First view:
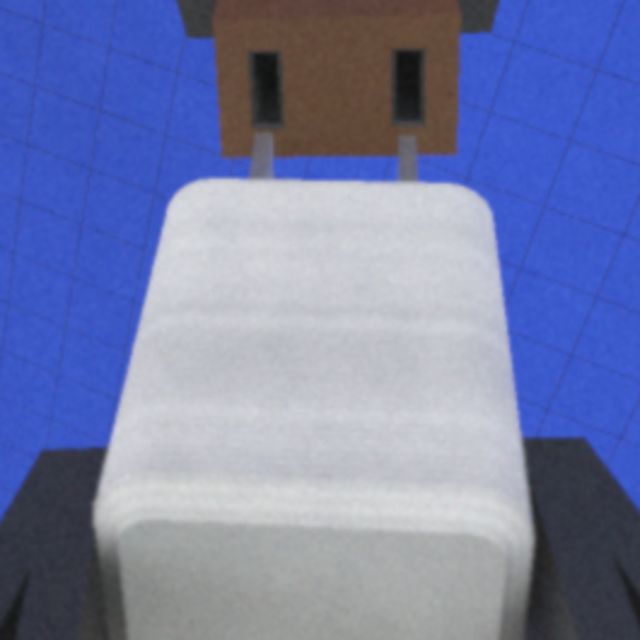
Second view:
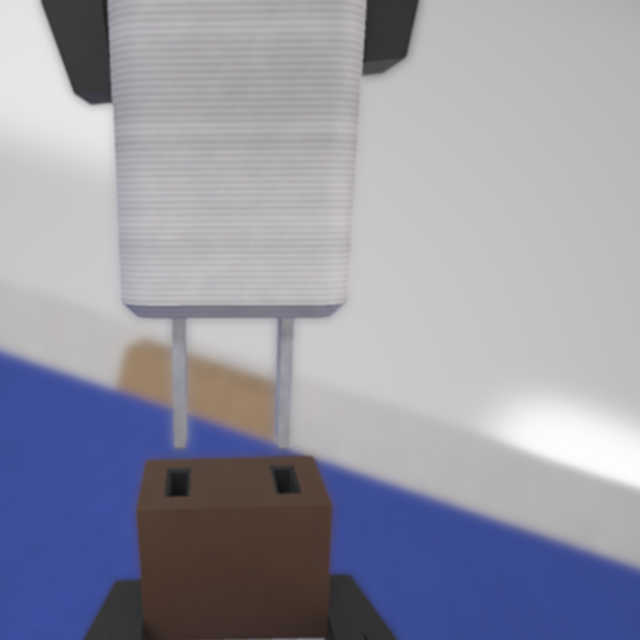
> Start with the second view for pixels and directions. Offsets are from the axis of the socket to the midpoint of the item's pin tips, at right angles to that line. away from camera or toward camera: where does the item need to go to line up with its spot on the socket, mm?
toward camera, 6.2 mm

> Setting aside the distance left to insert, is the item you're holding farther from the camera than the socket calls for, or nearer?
Farther

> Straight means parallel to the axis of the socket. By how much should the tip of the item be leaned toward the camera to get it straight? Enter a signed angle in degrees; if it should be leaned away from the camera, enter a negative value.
-4°

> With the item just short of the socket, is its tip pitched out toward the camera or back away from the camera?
Out toward the camera
